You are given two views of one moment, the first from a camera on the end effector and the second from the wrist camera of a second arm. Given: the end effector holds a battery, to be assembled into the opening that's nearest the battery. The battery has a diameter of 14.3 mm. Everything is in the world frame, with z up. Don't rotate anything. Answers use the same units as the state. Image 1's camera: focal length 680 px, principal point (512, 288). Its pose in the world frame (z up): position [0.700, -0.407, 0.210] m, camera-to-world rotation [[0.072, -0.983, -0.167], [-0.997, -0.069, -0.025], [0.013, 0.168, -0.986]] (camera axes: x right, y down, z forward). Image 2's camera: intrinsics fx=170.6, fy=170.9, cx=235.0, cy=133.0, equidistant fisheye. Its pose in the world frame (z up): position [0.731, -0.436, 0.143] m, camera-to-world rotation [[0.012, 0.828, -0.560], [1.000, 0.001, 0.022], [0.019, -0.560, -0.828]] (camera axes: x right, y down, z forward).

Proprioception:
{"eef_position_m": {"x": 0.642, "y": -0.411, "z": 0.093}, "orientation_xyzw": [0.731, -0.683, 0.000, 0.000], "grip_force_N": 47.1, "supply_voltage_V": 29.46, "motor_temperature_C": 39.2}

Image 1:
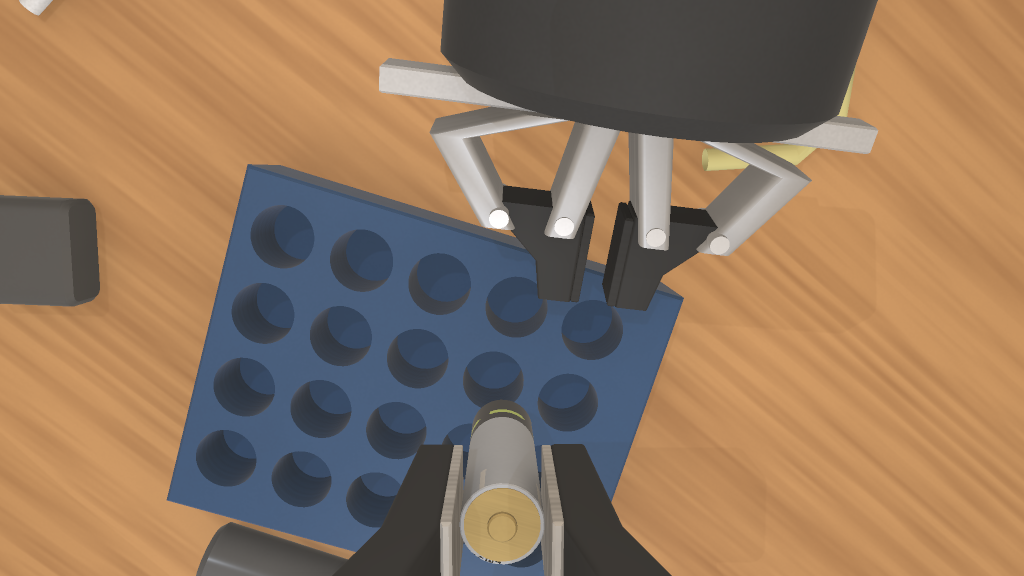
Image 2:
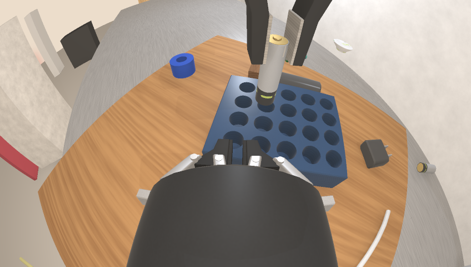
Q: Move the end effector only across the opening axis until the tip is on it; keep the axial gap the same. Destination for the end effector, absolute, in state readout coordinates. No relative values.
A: {"x": 0.645, "y": -0.408, "z": 0.093}
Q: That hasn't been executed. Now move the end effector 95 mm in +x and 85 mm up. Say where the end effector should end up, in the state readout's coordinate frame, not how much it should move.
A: {"x": 0.737, "y": -0.411, "z": 0.178}
